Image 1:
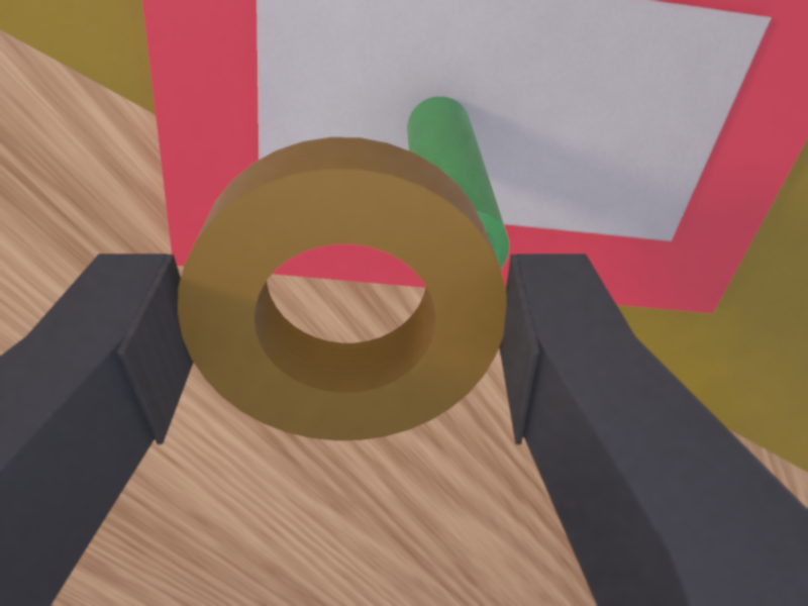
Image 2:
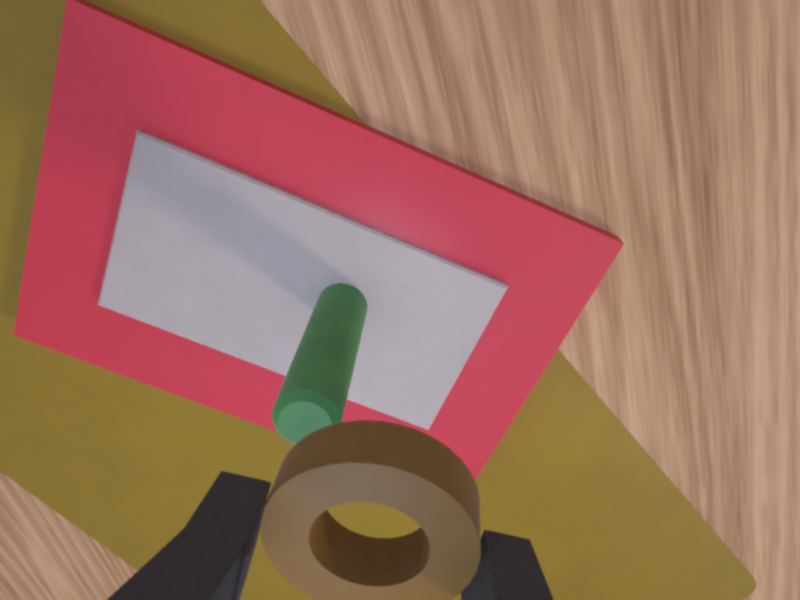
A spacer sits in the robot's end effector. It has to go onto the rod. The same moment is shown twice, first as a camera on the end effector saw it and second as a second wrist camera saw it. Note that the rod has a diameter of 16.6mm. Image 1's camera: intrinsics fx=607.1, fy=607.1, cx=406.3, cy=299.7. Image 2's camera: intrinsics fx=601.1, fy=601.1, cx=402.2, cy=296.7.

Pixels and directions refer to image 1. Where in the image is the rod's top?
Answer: [464, 256]
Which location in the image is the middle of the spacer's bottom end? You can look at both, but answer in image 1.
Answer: [347, 278]
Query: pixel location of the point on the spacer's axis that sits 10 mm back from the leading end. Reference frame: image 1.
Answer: [346, 314]
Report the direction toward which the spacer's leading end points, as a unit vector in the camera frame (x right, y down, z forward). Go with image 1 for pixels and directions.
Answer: [-0.07, -0.54, 0.84]
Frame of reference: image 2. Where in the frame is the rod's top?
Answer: [304, 423]
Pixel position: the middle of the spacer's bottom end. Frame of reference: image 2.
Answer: [377, 499]
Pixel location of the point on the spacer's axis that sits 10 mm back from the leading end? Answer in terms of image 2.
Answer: [370, 536]
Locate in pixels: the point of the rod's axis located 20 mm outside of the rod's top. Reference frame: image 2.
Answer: [285, 483]
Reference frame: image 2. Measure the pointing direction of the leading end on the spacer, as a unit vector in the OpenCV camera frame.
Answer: [0.10, -0.47, 0.88]
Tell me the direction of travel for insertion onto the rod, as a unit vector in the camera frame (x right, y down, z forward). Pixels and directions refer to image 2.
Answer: [0.05, -0.43, 0.90]
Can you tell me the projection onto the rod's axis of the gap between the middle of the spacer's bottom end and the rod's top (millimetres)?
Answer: 13.0 mm
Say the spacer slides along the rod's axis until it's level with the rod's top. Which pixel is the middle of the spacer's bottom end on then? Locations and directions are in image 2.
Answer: [382, 459]
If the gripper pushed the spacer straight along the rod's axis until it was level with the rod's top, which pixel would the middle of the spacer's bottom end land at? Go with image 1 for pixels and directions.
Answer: [351, 236]
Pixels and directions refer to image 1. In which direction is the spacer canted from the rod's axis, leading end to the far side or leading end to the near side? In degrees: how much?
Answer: far side, 3.7°
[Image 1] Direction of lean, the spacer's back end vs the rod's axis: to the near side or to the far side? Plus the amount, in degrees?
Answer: near side, 3.7°
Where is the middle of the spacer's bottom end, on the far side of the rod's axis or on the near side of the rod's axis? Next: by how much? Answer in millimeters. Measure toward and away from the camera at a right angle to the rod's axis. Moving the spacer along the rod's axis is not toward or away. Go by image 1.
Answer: near side, 5.8 mm
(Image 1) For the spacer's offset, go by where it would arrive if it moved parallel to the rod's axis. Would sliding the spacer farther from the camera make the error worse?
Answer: No
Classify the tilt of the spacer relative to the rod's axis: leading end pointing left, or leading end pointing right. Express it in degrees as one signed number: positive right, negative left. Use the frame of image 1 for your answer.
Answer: -2.2
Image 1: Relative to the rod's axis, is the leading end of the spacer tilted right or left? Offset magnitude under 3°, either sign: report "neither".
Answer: neither
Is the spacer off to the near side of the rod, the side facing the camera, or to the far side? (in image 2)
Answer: far
